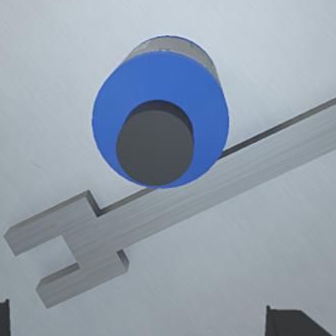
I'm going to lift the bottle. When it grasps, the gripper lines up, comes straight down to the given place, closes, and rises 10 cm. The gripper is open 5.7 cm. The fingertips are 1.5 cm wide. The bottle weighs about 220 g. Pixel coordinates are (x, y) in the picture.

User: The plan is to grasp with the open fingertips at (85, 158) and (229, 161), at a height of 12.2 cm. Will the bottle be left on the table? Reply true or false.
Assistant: false
